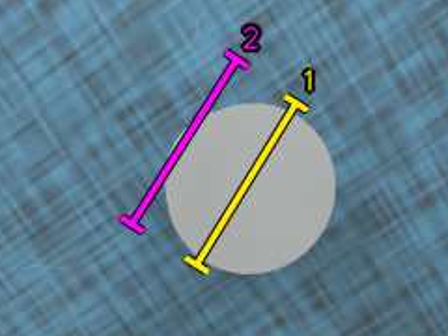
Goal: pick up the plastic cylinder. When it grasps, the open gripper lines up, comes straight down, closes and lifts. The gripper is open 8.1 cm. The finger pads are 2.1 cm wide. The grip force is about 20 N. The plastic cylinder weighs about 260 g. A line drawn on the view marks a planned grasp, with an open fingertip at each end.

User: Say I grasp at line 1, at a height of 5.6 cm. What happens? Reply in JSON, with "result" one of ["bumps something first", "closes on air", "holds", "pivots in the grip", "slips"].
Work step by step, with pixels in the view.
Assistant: Open fingertips: (196, 264) and (296, 103)
Way in: clear.
The fingers overlap it by 2.5 cm from their tips.
Width at the pads: 6.7 cm
Once gripped, the pads press on it head-on.
Weight: about 260 g
Center of mass: (239, 184), 0.1 cm horizontally from the middle of where it's gripped
The pads can hold that.
Answer: {"result": "holds"}
